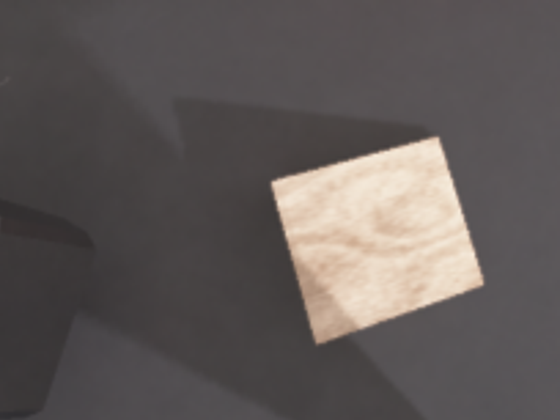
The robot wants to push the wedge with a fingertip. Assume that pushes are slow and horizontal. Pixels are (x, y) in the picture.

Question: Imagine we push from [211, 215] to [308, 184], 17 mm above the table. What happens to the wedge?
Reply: It slides, and turns clockwise by about 25° (seen from above).

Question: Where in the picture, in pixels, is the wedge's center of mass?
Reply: [358, 240]

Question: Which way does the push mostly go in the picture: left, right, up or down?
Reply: right
